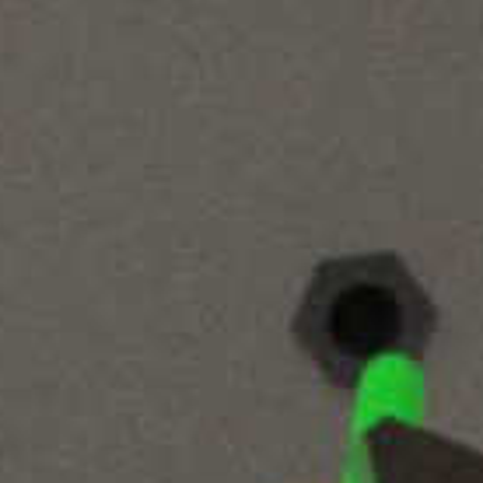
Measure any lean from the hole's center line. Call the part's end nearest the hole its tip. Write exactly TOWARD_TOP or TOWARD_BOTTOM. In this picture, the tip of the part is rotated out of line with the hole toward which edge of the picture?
TOWARD_TOP
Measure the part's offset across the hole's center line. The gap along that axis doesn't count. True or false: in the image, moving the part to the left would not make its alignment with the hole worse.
True
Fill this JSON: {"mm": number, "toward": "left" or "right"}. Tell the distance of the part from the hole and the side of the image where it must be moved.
{"mm": 1.0, "toward": "left"}
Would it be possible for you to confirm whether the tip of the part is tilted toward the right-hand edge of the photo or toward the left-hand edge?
It is tilted toward the right-hand edge.
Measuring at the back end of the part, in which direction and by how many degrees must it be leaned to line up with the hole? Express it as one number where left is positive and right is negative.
-6.4°
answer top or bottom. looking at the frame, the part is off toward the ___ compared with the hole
bottom
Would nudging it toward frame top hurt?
No
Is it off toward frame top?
No
